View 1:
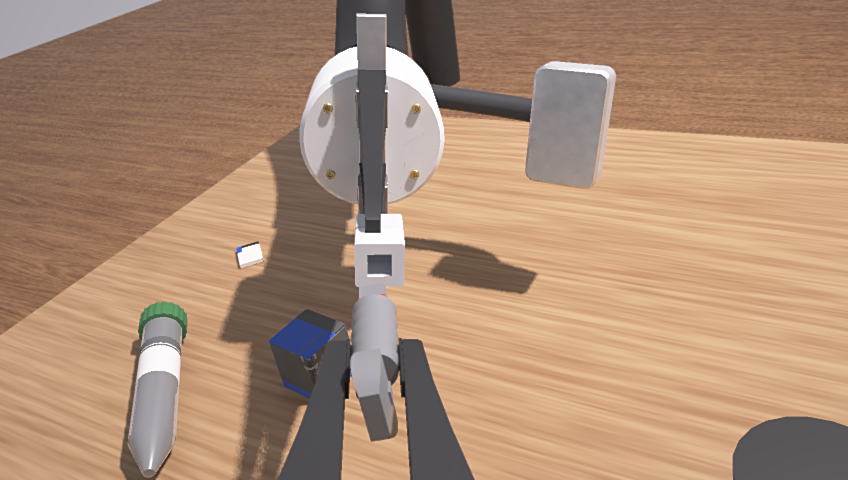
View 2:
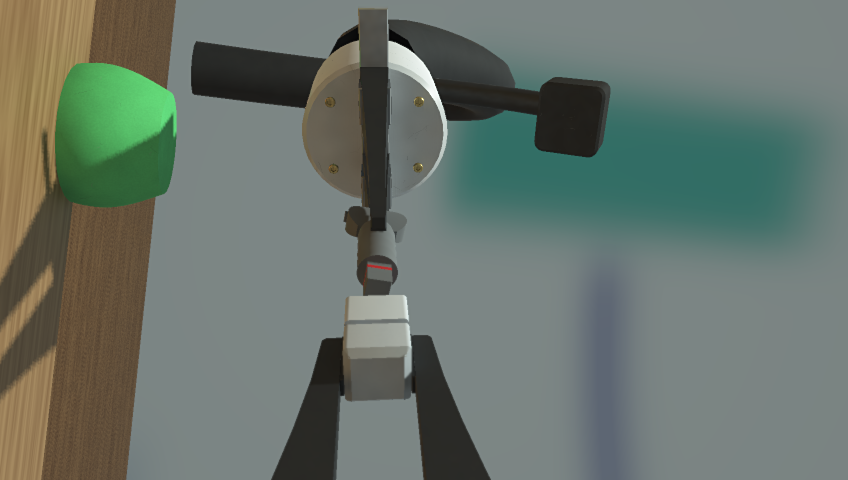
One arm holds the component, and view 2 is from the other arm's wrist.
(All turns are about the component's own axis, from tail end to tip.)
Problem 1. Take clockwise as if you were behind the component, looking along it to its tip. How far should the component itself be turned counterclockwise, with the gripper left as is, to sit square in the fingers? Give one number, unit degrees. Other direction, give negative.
-11.5
